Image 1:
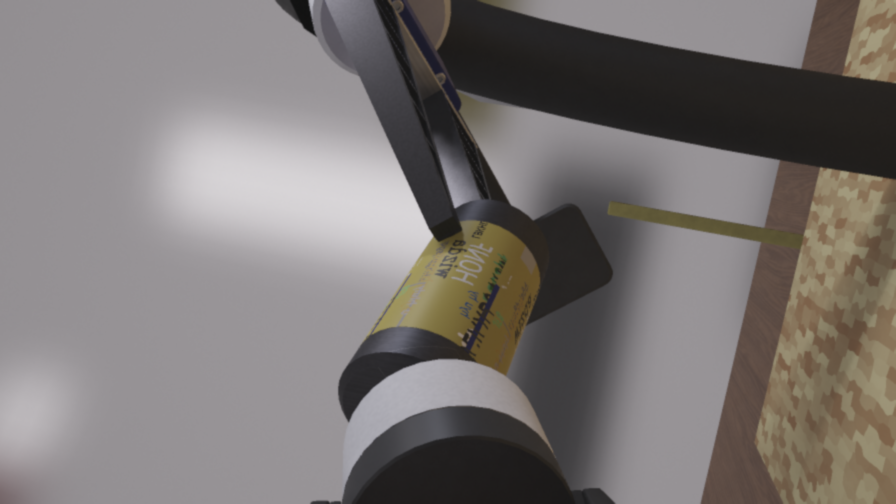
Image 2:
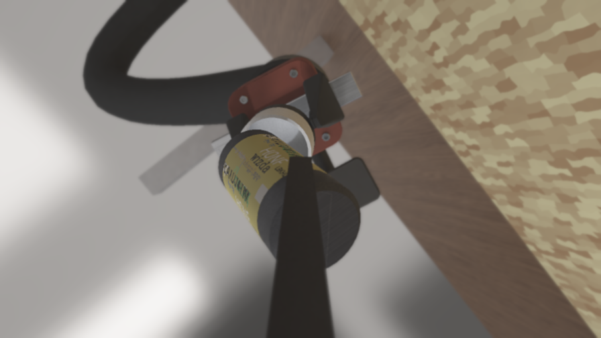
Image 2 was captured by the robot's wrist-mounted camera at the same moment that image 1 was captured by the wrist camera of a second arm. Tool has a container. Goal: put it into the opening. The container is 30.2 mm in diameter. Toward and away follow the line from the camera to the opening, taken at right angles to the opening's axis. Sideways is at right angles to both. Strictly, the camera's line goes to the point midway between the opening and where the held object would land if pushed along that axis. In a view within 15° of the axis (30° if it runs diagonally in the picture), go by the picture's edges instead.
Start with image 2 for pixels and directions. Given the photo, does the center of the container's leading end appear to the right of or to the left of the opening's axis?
Left
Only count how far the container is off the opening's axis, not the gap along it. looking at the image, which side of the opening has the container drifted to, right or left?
left
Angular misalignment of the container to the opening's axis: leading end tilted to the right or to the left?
Left
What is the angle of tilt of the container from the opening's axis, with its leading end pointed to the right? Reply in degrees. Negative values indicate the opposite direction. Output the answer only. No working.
-25
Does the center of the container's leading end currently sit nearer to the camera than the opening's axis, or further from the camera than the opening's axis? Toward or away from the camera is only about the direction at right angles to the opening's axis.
Further
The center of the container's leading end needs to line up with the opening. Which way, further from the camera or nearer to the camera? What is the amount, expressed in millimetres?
Nearer, 3.5 mm
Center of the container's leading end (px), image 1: (404, 420)
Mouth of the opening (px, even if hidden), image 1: (442, 449)
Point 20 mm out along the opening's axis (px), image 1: (431, 393)
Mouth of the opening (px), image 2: (273, 151)
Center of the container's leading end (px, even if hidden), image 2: (252, 163)
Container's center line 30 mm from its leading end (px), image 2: (277, 188)
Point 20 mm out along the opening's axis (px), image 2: (265, 166)
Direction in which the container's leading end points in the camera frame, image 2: [-0.40, -0.32, 0.86]
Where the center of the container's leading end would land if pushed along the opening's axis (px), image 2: (259, 151)
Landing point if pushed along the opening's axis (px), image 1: (410, 466)
